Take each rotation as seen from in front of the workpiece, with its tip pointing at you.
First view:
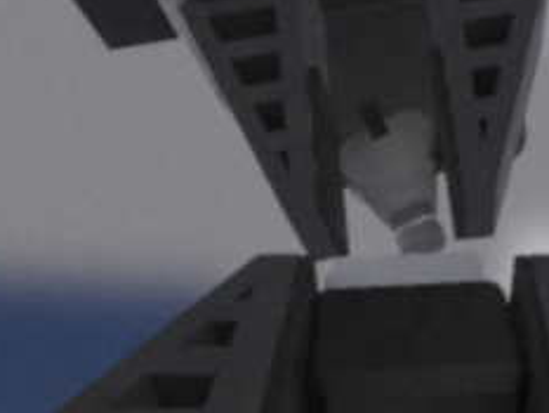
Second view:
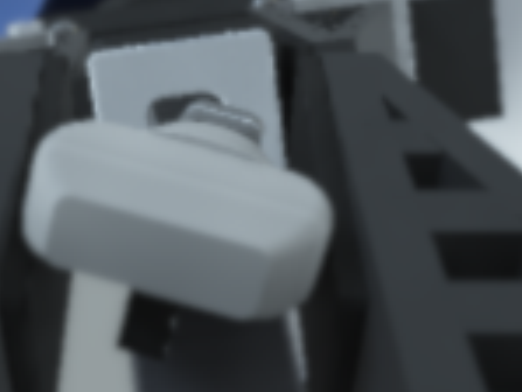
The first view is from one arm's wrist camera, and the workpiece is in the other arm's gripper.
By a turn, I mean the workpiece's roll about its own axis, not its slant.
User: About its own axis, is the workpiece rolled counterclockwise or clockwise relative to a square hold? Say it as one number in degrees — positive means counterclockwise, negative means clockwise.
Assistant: +14
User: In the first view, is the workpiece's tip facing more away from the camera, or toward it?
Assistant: toward
